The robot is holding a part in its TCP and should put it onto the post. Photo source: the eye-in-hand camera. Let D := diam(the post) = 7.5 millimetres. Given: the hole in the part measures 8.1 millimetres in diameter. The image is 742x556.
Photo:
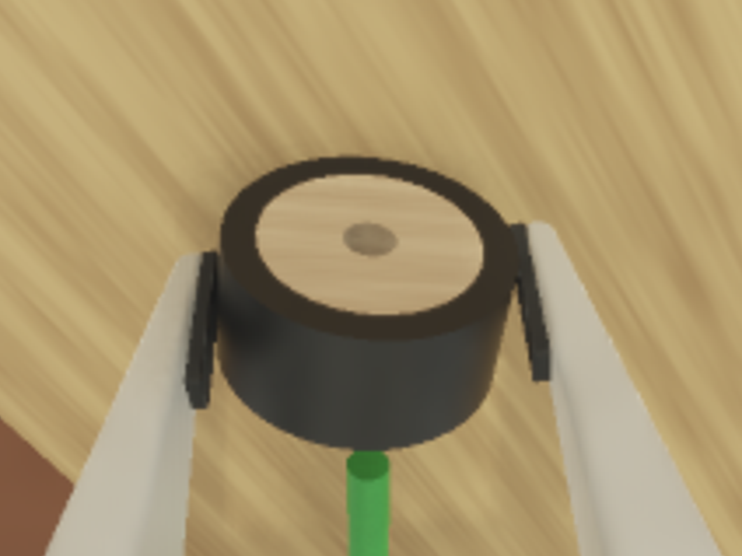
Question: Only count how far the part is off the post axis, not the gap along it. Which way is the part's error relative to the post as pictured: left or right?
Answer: Left
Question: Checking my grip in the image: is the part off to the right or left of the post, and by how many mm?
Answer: Left, 1.8 mm
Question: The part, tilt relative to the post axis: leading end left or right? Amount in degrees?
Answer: Left, 6°
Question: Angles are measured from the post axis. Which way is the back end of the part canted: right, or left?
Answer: It's canted right.
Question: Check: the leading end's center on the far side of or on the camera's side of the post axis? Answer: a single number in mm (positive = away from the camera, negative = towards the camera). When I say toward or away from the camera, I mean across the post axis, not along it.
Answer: -0.4
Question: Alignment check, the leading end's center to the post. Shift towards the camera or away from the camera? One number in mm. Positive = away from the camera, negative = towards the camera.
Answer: +0.4
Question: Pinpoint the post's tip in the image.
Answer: (368, 463)
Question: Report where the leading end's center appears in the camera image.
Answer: (355, 349)
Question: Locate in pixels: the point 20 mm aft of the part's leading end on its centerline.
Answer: (368, 249)
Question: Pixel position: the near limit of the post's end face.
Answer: (368, 480)
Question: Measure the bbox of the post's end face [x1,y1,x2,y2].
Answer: [346, 447, 389, 480]
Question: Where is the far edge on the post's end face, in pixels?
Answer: (367, 447)
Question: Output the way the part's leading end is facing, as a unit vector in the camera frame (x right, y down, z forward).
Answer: [-0.08, 0.79, 0.60]
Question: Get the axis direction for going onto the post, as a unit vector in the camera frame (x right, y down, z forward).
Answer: [0.02, 0.79, 0.61]
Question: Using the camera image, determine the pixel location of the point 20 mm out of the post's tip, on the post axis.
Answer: (367, 380)
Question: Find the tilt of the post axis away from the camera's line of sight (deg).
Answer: 42°
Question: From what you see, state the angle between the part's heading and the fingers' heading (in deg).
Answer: 91°
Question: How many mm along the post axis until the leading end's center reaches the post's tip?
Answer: 27.0 mm
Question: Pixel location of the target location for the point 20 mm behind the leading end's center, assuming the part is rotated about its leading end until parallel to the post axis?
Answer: (354, 249)
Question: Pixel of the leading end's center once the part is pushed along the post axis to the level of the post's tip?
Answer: (357, 465)
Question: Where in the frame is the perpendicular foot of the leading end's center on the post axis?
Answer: (367, 348)
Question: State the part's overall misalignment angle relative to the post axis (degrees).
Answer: 6°
